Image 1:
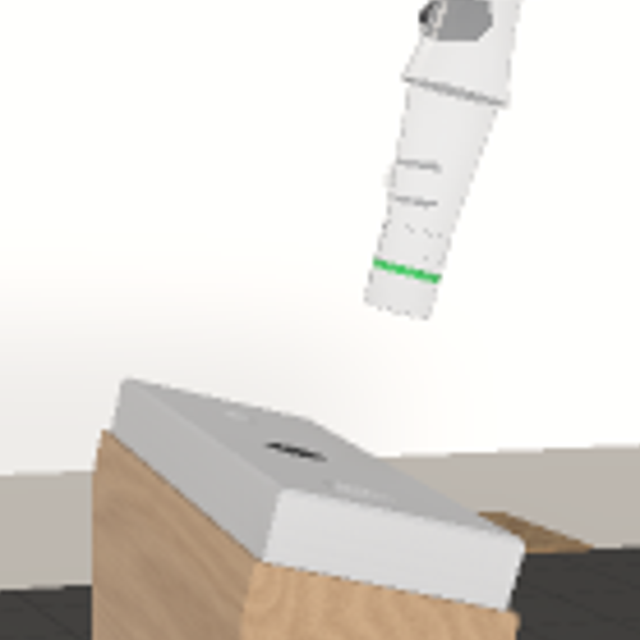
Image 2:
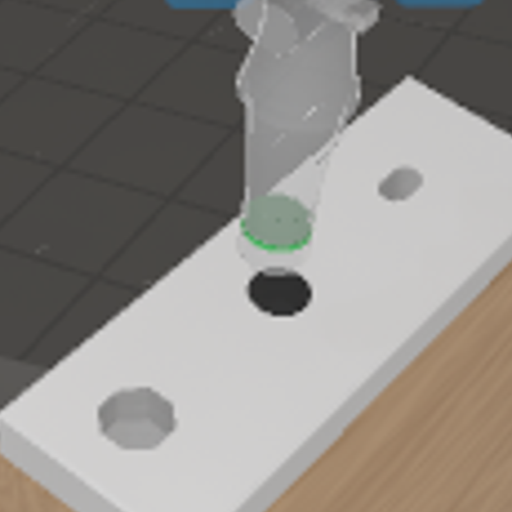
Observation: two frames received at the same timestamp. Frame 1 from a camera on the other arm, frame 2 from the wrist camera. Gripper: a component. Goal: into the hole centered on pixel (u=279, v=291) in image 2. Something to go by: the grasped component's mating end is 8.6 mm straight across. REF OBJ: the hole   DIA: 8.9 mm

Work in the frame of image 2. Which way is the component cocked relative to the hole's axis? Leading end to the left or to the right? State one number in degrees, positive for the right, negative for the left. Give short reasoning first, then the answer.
Leading end at (273, 250)
30 mm back along its center line: (303, 59)
If it were straight, that would be at (301, 59)
The difference has a component of 1.4 px to the right
At about 9.37 px/mm, that's 1.4 / 9.37 = 0.1 mm
Its rear end leans asin(0.1 / 30) = 0° that way
Answer: 0
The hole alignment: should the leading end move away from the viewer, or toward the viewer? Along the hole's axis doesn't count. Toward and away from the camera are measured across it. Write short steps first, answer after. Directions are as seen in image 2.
Image 2: leading end at (273, 250), hole at (279, 291)
Image 1: leading end at (396, 311), hole at (294, 451)
Let g be the gap along the axis, d the offset away from image 2's camera, and s the offset to the right in image 2
s ≈ -1.6 mm
In image 2 it looks 4.8 mm out along the axis: 0.67 g + 0.74 d = 4.8
In image 1 it looks 19.4 mm out along the axis: 0.99 g + 0.06 d + 0.08 s = 19.4
Solving: g = 20.5 mm, d = -12.0 mm
Answer: Away
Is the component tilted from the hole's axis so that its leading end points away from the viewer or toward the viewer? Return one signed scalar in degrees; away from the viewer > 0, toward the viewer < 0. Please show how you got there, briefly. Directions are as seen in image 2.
Leading end at (273, 250)
30 mm back along its center line: (303, 59)
If it were straight, that would be at (301, 59)
The difference has a component of 0.3 px away from the viewer
At about 6.02 px/mm, that's 0.3 / 6.02 = 0.0 mm
Its rear end leans asin(0.0 / 30) = 0° that way
Answer: 0
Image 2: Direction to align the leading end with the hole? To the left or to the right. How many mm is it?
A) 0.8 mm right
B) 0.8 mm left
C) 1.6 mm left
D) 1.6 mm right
D
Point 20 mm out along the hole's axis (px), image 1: (334, 296)
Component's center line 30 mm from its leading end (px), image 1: (464, 54)
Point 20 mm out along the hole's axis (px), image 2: (296, 187)
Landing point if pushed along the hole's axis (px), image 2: (257, 356)
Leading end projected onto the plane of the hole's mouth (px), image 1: (353, 473)
